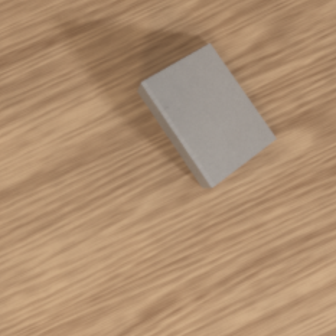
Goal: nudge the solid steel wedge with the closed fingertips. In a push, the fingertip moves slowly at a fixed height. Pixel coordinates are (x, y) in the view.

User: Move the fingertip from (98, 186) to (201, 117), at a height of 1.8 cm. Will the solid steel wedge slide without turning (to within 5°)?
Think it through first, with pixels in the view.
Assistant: In the view, it goes mostly right.
The center of mass is at (199, 119).
The push's line passes through the center of mass.
Pushing right, through the center of mass, slides it with almost no turn.
Answer: Yes.
